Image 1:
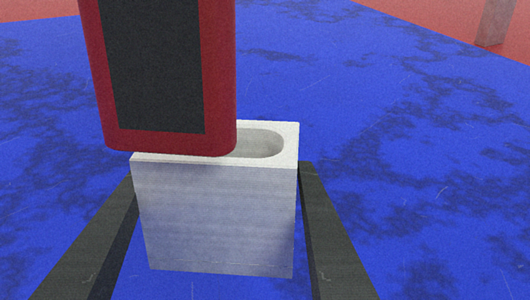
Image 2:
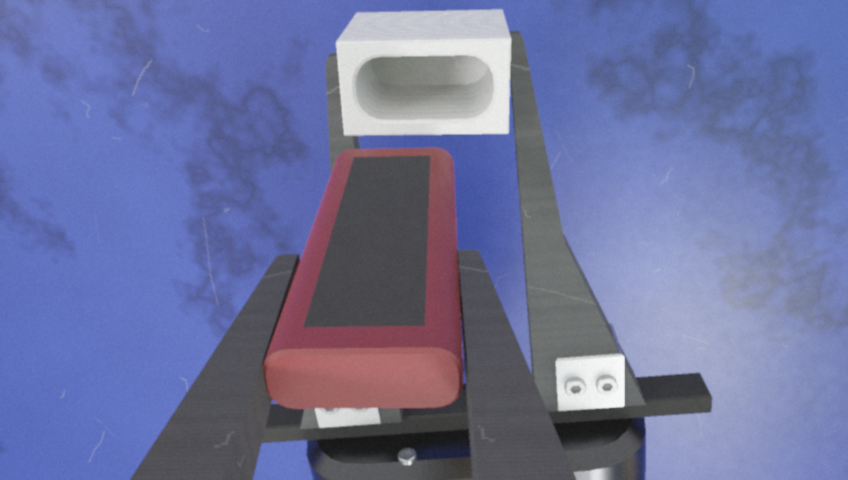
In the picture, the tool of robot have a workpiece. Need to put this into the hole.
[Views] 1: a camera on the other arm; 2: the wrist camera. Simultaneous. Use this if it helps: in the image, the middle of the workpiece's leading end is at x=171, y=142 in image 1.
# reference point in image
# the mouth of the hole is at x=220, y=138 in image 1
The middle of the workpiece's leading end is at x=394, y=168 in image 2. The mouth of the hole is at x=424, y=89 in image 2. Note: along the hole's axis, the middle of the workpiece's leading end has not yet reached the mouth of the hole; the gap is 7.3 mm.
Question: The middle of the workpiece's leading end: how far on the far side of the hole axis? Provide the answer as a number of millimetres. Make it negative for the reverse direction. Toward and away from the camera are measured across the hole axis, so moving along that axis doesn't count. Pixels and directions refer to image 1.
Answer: -12.4
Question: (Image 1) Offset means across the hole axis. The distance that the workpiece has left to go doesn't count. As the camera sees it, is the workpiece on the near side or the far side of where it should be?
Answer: the near side
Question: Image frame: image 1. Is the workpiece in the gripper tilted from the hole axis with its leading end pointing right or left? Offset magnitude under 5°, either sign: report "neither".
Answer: neither
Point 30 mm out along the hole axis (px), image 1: x=211, y=1
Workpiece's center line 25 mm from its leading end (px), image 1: x=158, y=7
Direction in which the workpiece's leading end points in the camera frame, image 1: [-0.02, 0.85, 0.53]
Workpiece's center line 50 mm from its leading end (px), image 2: x=374, y=299
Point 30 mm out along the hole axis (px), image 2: x=416, y=139
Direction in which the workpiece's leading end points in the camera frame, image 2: [0.02, -0.47, 0.88]
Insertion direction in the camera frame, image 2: [0.05, -0.47, 0.88]
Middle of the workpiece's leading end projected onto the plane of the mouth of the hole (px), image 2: x=397, y=155
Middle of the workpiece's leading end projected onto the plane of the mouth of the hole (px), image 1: x=175, y=174
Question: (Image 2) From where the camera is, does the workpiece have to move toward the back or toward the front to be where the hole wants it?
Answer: front
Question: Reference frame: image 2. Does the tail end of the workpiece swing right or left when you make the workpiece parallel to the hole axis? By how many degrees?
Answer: Left, 1°
